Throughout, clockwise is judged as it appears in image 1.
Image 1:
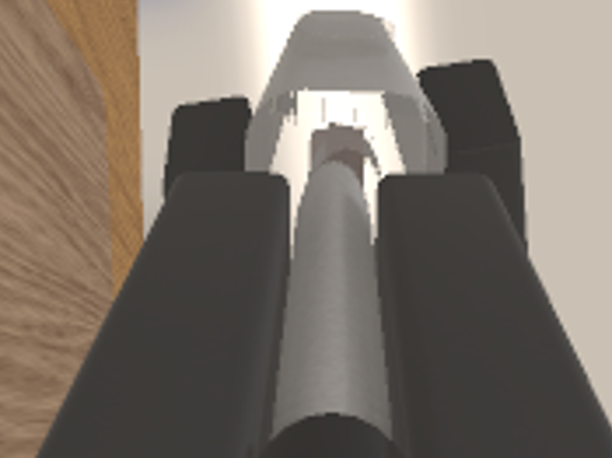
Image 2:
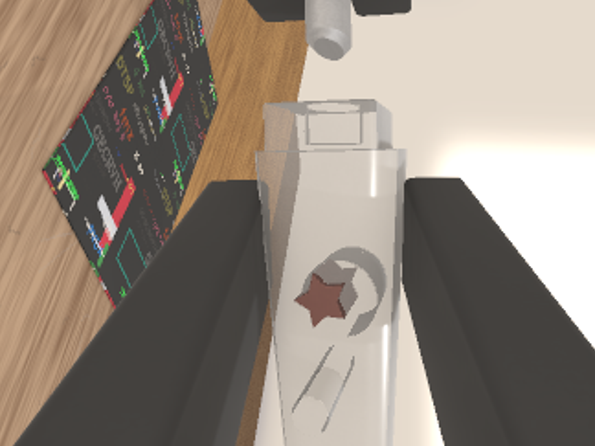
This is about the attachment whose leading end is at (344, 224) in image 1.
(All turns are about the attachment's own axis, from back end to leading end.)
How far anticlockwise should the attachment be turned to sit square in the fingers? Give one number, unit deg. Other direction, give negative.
+11

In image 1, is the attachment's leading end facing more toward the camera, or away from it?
toward
